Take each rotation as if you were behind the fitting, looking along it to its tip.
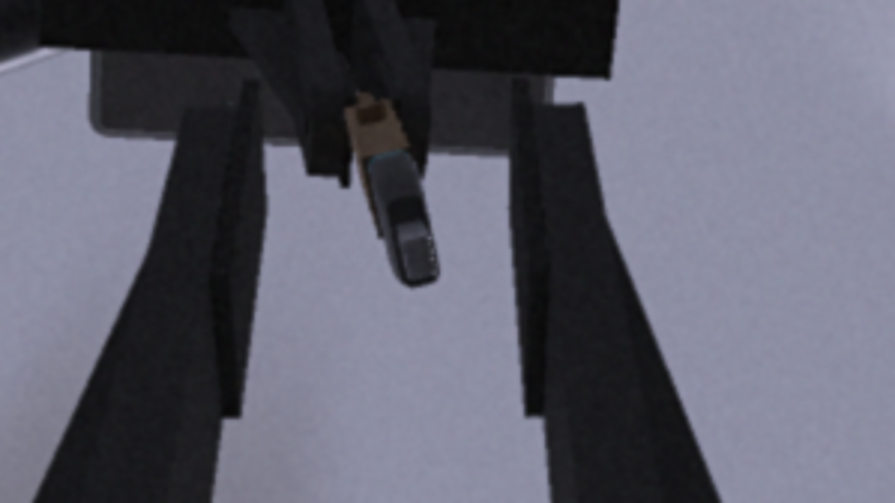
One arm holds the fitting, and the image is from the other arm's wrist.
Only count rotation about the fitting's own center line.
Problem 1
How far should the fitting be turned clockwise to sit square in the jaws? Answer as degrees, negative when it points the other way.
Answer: -16
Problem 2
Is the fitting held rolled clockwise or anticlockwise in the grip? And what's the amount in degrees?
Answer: Clockwise, 16°
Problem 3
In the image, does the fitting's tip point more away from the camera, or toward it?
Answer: Toward
